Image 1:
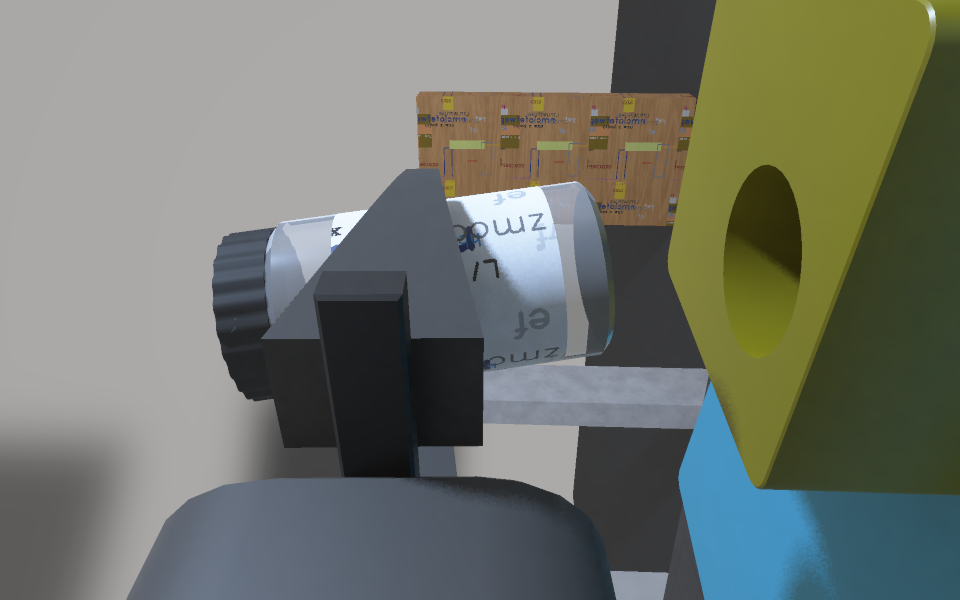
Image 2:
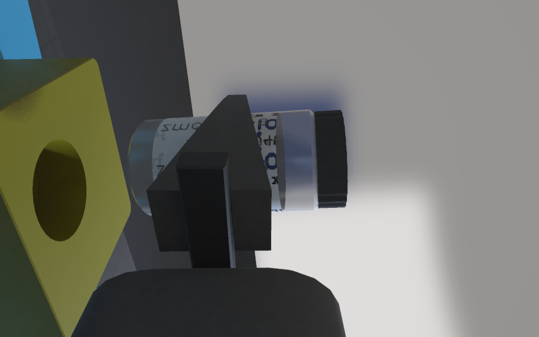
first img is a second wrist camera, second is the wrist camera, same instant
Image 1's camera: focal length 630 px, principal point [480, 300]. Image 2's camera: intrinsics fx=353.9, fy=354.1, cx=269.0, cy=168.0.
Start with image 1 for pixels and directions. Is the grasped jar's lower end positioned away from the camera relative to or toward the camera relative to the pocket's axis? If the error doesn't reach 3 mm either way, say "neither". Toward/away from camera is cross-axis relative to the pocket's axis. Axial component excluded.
away
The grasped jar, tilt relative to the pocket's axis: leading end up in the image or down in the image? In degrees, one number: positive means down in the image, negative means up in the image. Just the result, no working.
-9.1
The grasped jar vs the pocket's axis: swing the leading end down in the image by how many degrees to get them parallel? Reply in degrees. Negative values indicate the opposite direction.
9.1
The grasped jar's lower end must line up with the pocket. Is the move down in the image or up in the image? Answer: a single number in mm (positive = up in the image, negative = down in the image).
2.3
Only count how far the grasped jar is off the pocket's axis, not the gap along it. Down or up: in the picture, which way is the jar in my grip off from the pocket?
down
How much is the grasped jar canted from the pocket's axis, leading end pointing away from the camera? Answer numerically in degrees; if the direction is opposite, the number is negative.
4.9
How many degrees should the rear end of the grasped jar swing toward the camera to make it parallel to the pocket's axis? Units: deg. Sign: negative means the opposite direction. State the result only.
-4.9
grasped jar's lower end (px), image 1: [592, 267]
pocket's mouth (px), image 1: [756, 262]
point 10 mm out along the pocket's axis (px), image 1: [716, 261]
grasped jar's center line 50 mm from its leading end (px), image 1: [409, 293]
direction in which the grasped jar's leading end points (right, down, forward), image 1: [0.99, -0.14, 0.04]
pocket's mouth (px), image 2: [63, 189]
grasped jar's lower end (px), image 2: [149, 167]
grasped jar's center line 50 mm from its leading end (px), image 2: [249, 163]
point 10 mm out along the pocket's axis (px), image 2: [84, 189]
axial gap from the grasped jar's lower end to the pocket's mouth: 40.4 mm
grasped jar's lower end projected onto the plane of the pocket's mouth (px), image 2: [65, 171]
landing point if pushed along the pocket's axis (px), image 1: [742, 270]
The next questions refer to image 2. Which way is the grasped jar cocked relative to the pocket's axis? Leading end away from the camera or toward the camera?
away
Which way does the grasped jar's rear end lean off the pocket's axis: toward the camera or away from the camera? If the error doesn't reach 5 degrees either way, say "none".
toward
